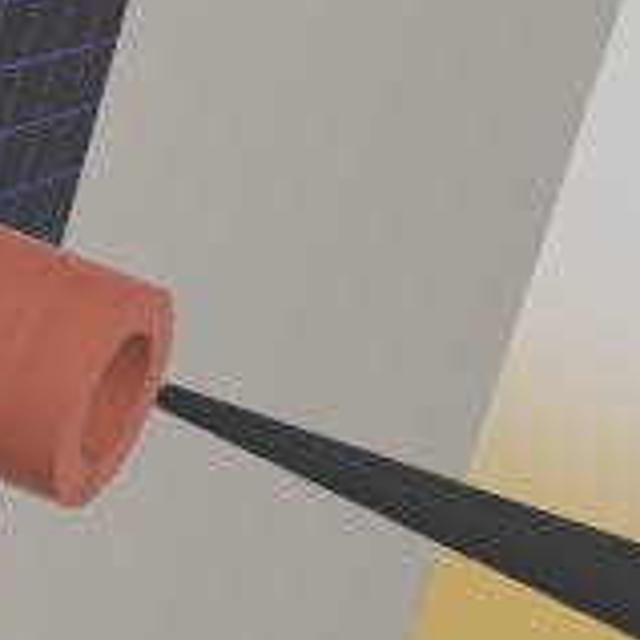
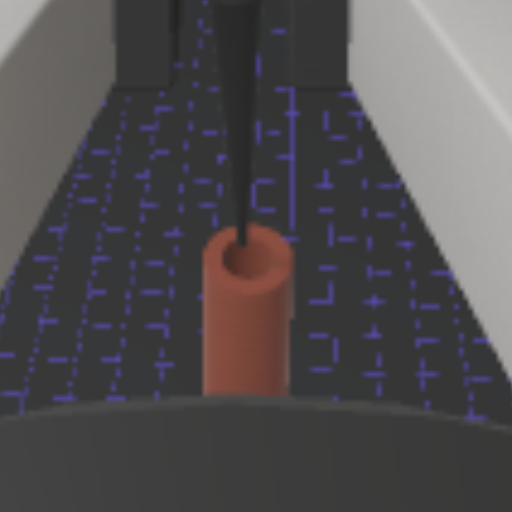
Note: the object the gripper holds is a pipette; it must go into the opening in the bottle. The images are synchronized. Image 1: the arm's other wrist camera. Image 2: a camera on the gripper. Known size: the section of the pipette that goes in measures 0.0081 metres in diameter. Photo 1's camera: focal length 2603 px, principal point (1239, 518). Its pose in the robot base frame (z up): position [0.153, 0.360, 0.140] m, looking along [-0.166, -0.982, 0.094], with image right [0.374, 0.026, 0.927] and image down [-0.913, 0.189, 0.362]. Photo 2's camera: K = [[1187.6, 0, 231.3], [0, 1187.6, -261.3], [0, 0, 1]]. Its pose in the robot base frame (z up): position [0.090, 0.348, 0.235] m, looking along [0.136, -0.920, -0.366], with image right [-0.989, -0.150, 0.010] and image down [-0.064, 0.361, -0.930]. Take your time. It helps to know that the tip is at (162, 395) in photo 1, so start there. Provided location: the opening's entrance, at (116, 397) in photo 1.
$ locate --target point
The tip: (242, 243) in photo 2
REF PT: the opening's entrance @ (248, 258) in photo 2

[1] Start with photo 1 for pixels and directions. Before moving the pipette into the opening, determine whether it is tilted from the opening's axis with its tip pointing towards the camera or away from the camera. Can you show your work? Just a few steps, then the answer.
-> If it were straight, the pipette would be seen about 74° from end-on
It's seen about 66° from end-on
Its back end leans 74 - 66 = 8° towards the camera, so its tip points away from the camera
Answer: away
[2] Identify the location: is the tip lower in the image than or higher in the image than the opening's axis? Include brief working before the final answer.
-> Tip at (162, 395), opening at (116, 397)
Gap along the axis ≈ 2.4 mm
Pushed straight in, it lands at (125, 380)
Its miss has a component of 18.6 px up in the image
Scale that way ≈ 16.82 px/mm
Offset = 18.6 / 16.82 = 1.1 mm
Answer: higher
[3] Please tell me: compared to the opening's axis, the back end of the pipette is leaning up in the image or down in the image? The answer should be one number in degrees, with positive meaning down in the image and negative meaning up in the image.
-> 1
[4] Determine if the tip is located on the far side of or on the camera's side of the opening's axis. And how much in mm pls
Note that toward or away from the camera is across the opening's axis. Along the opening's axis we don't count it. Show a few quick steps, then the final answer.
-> Photo 1: tip at (162, 395), opening at (116, 397)
Photo 2: tip at (242, 243), opening at (248, 258)
Let g be the gap along the axis, d the offset away from photo 1's camera, and s the offset downward in photo 1
s ≈ -1.1 mm
In photo 1 it looks 2.3 mm out along the axis: 0.96 g + 0.3 d = 2.3
In photo 2 it looks 2.1 mm out along the axis: 0.71 g + 0.65 d - 0.27 s = 2.1
Solving: g = 2.3 mm, d = 0.2 mm
Answer: far side, 0.2 mm
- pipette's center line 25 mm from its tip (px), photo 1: (542, 550)
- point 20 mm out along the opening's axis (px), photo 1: (434, 518)
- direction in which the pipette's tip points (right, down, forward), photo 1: [-0.93, -0.37, 0.04]
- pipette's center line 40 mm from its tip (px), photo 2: (236, 55)
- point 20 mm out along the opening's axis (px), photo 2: (250, 157)
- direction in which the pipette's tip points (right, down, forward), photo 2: [0.02, 0.87, 0.49]
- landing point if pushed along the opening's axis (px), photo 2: (242, 255)
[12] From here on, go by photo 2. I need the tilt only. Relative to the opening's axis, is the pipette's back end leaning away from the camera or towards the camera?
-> towards
